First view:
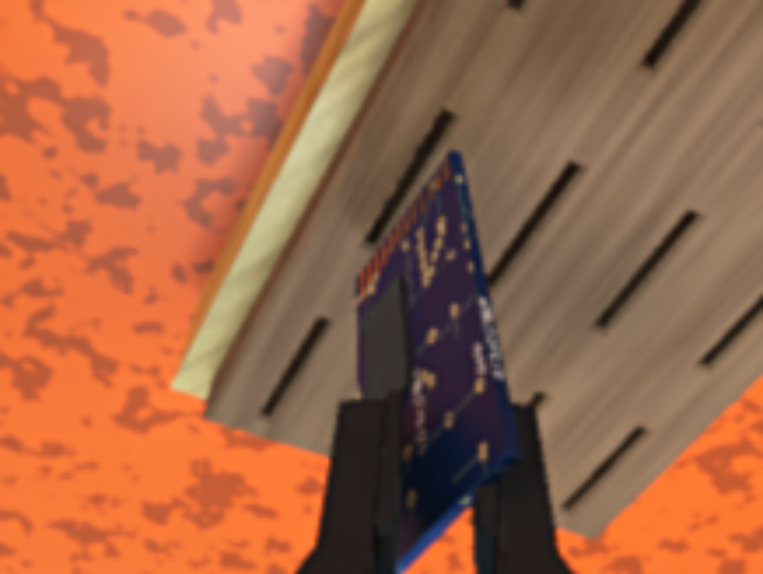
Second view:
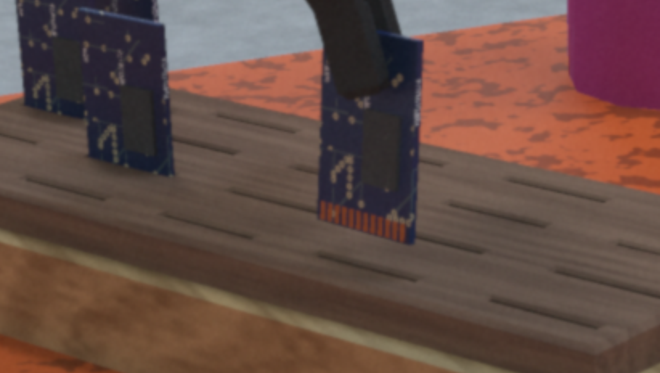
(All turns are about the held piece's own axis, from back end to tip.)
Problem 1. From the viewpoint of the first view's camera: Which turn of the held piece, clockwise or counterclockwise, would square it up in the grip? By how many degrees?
Counterclockwise, 30°

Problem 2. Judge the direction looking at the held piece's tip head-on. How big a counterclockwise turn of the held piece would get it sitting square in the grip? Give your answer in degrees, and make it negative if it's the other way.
-30

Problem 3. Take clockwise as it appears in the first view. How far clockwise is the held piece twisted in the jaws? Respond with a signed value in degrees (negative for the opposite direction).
30

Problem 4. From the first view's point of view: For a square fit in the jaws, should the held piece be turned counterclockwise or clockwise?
Counterclockwise
